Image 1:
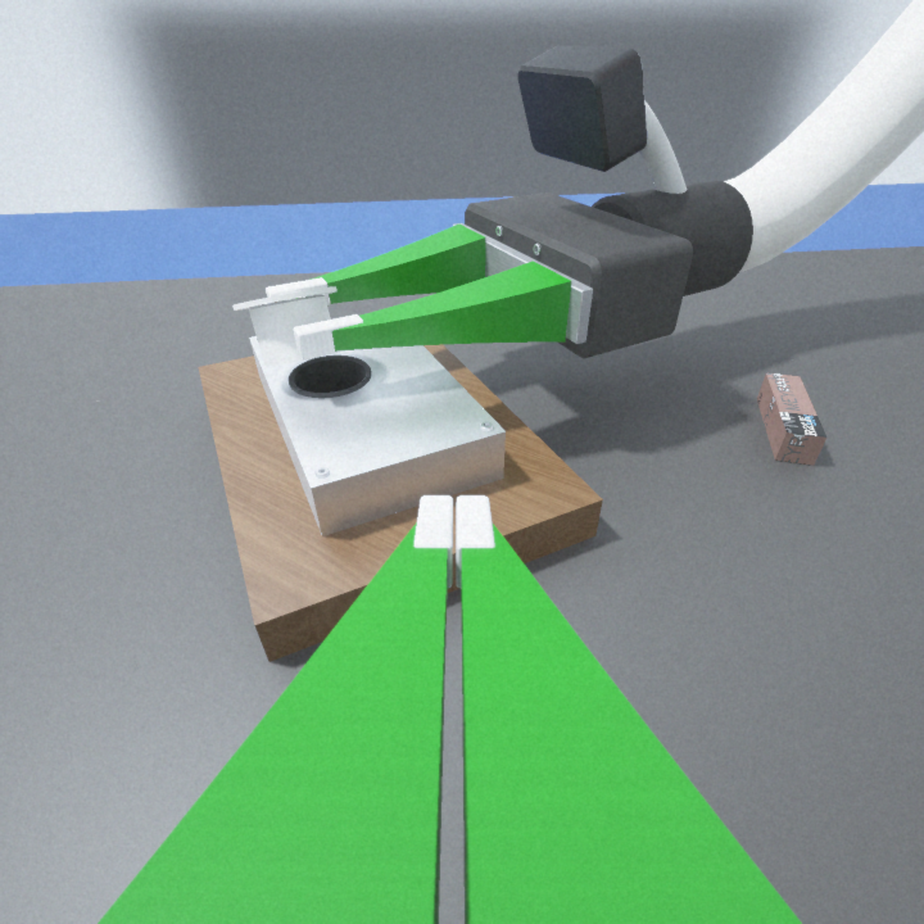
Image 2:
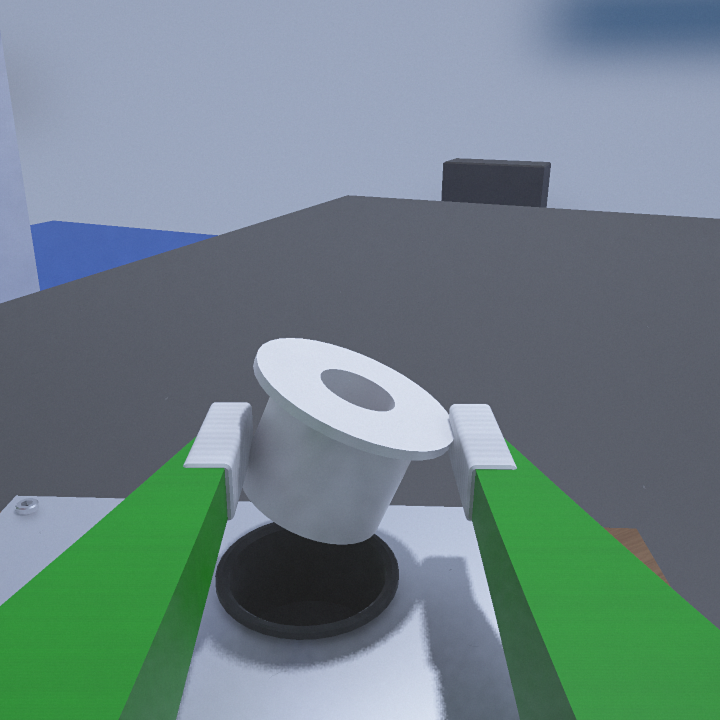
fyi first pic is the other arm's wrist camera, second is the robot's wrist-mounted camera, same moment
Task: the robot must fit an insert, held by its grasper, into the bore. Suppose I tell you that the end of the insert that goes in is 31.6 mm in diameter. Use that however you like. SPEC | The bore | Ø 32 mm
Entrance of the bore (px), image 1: [329, 373]
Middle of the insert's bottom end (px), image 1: [302, 357]
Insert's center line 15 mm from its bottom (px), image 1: [292, 322]
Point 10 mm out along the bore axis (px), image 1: [326, 353]
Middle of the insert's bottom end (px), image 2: [311, 494]
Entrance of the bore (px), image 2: [307, 566]
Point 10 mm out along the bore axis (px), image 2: [307, 524]
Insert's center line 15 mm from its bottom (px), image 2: [337, 435]
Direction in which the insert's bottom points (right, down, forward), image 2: [-0.38, 0.87, 0.32]
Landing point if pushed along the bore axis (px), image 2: [311, 535]
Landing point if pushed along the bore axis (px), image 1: [306, 378]

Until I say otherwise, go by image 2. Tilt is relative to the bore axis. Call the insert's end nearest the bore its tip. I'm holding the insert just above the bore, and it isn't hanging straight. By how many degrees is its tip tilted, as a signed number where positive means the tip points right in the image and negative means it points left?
-22°

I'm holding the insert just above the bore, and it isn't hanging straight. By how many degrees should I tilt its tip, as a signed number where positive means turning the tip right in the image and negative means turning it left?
22°

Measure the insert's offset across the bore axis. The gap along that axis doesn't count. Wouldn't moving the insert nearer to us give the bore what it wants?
Yes

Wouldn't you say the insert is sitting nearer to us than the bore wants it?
No

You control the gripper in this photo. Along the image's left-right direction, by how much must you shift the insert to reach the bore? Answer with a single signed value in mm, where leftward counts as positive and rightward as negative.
+0.9 mm

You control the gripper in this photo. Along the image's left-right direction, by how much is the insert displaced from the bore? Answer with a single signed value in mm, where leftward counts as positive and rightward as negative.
-0.9 mm

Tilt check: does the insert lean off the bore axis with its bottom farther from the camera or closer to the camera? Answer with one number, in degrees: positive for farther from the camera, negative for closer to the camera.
2
